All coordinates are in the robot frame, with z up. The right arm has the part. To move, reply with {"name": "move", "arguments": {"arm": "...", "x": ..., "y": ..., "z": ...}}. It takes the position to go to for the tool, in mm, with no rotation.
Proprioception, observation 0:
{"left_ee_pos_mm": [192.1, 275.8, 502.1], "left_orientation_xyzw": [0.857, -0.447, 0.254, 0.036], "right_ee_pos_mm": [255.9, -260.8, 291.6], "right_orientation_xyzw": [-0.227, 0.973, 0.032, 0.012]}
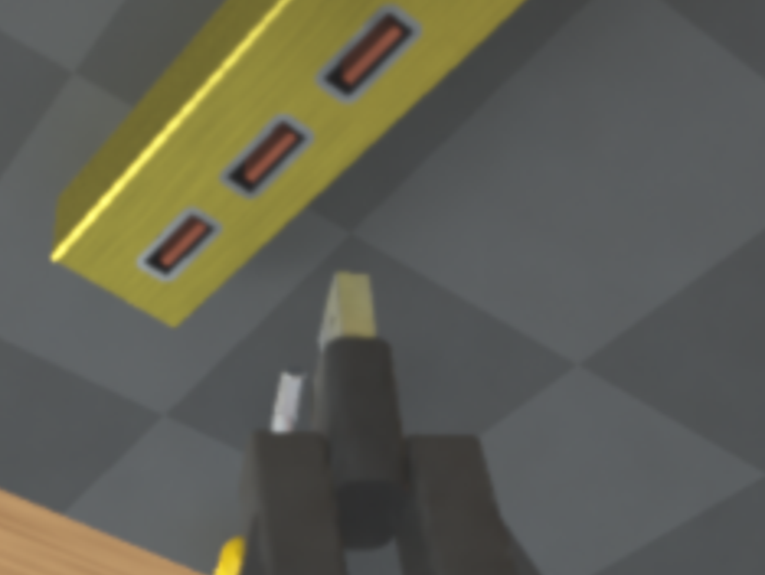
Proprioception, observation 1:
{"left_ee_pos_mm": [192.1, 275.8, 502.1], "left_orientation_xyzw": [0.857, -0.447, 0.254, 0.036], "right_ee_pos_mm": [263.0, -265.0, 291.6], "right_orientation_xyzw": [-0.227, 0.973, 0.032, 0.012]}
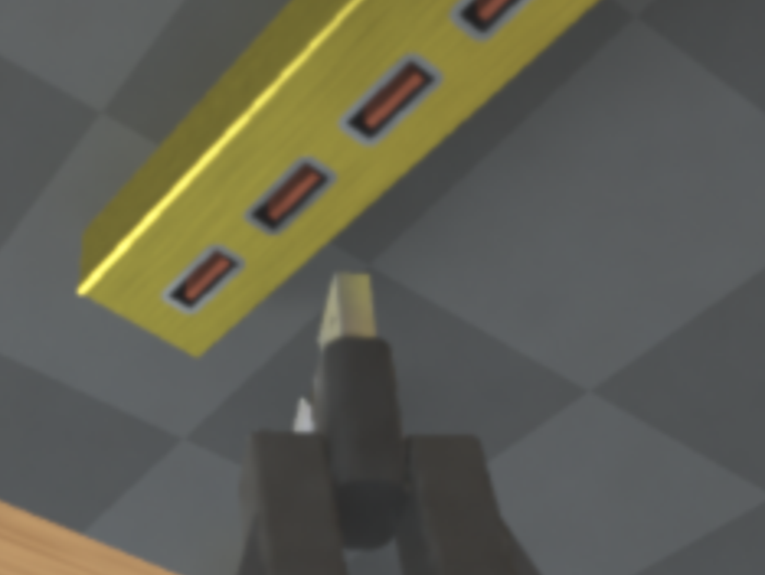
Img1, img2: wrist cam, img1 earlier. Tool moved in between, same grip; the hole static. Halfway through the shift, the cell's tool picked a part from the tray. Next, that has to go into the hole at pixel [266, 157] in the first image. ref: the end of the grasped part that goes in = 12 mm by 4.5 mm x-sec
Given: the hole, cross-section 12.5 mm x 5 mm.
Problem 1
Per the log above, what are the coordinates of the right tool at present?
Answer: [263.0, -265.0, 291.6]
